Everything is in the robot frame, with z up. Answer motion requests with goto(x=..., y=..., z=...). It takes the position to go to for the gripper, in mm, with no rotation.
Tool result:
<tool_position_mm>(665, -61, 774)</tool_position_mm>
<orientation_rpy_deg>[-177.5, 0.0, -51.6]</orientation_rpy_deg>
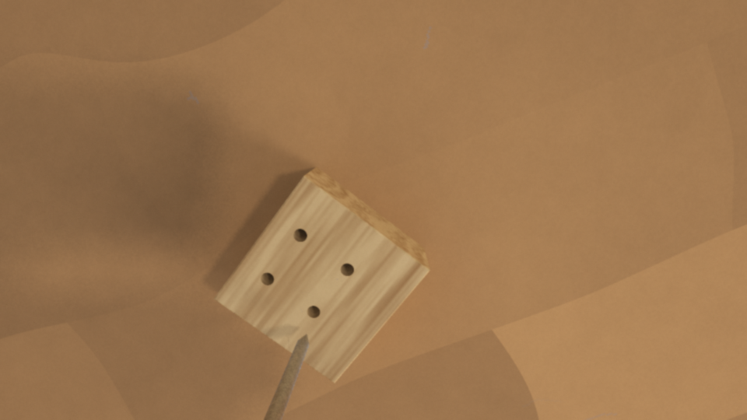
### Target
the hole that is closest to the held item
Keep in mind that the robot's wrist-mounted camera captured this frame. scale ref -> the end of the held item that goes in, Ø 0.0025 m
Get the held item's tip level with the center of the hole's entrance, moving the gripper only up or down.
goto(x=665, y=-61, z=770)

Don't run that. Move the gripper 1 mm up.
goto(x=665, y=-61, z=775)
